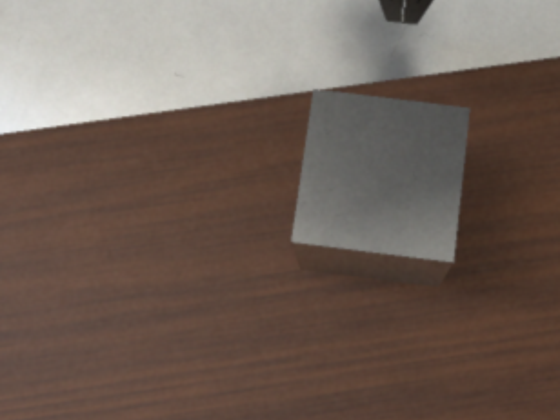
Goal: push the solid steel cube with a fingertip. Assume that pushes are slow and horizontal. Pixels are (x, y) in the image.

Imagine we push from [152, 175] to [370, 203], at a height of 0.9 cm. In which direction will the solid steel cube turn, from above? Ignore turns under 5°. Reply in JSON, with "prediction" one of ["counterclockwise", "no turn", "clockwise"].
{"prediction": "no turn"}
